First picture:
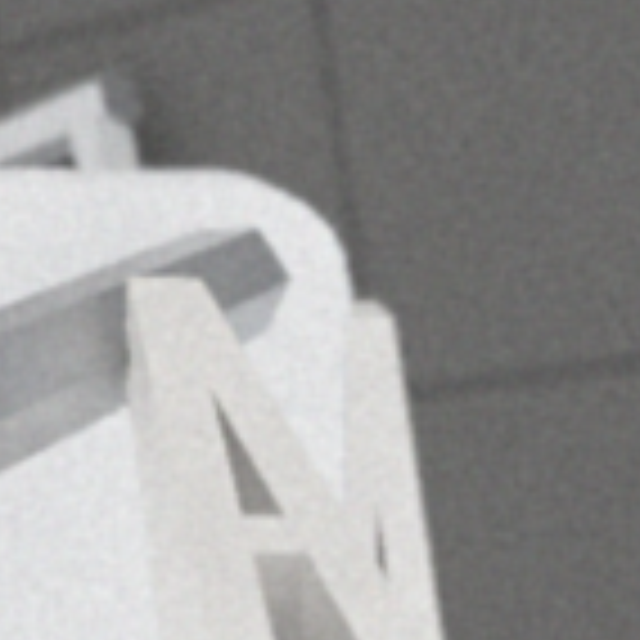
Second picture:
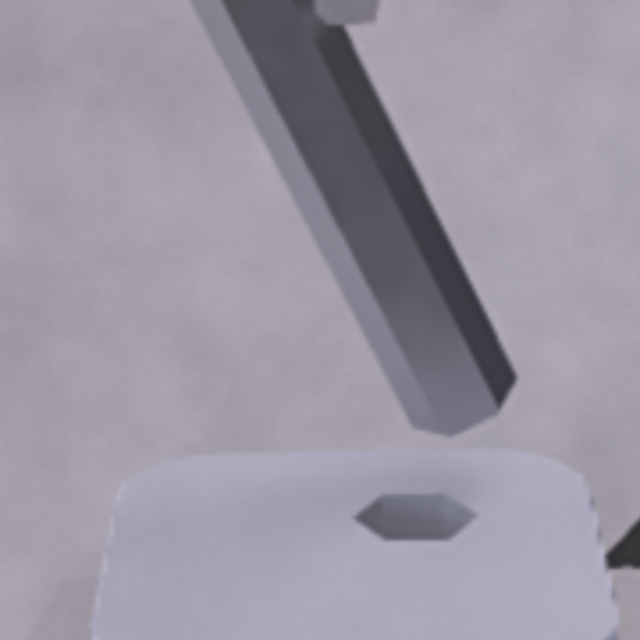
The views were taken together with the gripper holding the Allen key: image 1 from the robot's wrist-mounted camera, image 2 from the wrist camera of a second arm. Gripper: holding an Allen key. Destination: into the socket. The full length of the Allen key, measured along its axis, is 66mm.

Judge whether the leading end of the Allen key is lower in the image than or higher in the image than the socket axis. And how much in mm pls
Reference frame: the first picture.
Higher, 6.0 mm
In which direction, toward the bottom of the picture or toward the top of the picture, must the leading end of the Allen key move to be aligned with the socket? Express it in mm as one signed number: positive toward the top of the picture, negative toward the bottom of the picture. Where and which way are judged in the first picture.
-6.0
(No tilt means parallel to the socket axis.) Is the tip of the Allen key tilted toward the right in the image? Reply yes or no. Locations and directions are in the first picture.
yes
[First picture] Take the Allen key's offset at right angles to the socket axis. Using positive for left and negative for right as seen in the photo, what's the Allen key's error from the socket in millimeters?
-4.0 mm
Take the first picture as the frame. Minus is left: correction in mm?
-4.0 mm
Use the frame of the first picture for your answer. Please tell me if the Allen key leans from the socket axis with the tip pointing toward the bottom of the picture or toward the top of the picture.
Up
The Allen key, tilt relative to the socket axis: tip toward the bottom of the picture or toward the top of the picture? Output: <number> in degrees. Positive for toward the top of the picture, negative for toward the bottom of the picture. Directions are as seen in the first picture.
3
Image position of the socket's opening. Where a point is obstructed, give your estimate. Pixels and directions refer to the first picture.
(165, 356)
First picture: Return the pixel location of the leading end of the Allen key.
(235, 279)
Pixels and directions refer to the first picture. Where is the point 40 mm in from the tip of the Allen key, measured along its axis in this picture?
(23, 376)
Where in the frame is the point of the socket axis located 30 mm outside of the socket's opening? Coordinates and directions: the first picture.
(222, 418)
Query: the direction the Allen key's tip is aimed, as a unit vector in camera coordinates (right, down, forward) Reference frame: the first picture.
[0.42, -0.07, 0.91]
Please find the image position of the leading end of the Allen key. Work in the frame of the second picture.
(468, 408)
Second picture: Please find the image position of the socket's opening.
(415, 516)
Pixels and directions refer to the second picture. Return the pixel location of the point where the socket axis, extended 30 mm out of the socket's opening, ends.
(412, 102)
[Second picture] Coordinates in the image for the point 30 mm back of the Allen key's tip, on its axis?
(283, 44)
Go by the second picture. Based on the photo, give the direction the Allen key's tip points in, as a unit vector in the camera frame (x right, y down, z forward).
[0.44, 0.80, 0.41]
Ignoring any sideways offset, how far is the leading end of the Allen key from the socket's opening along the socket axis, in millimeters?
5.7 mm
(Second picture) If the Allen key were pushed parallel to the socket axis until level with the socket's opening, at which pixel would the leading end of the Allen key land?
(467, 480)
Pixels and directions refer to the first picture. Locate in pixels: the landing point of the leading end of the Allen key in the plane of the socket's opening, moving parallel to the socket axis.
(223, 271)
